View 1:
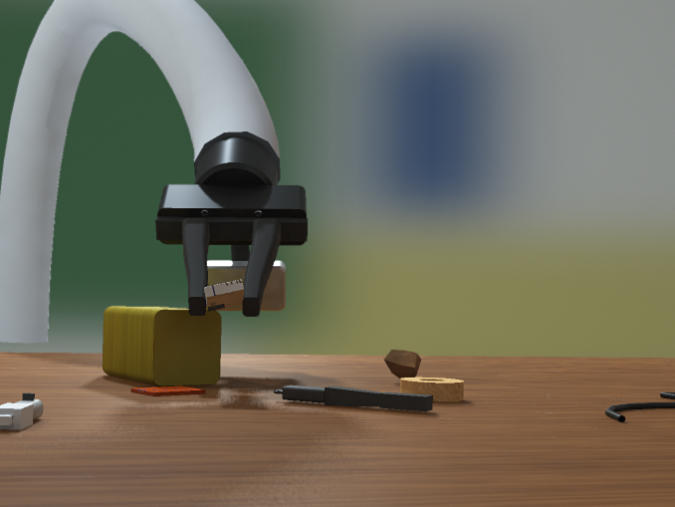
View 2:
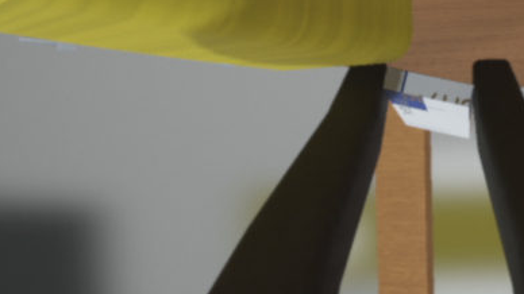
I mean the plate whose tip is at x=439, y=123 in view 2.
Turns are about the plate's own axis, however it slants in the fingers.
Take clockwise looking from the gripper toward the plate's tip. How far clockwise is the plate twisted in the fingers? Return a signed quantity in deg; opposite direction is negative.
13.5
